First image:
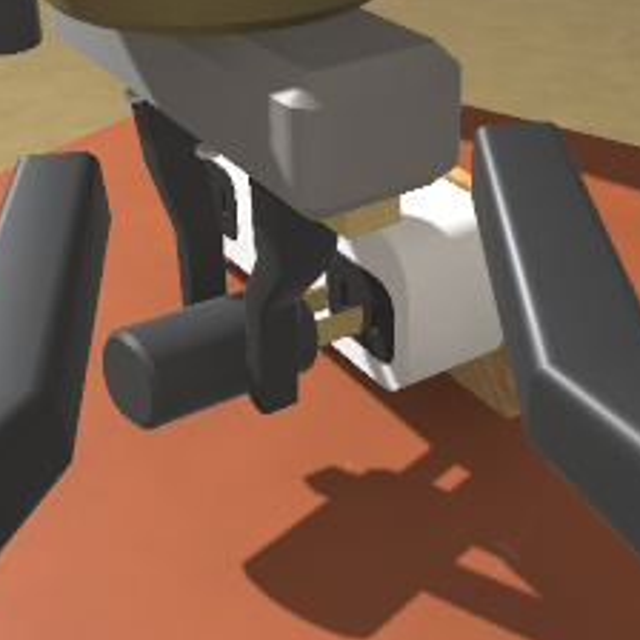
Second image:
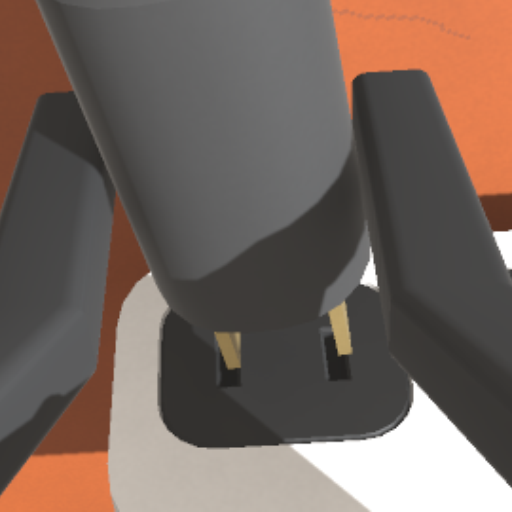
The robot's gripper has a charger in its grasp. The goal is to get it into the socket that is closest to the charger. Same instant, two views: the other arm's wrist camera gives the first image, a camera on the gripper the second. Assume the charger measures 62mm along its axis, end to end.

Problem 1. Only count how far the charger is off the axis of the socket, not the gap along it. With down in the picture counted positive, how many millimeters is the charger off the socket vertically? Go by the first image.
-0.9 mm

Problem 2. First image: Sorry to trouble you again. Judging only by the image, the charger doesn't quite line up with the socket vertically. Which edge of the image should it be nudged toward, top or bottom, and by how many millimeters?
Bottom, 0.9 mm

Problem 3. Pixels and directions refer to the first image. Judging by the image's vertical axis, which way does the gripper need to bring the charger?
Down

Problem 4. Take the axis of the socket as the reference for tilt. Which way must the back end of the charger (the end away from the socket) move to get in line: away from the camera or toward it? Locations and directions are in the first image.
Away from the camera
